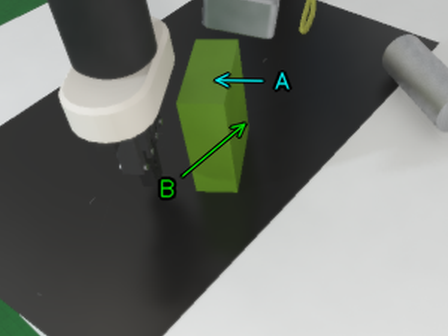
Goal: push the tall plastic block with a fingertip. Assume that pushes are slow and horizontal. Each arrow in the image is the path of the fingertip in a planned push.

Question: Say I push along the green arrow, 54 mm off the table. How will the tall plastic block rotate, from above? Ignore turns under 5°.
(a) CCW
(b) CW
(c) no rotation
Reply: a
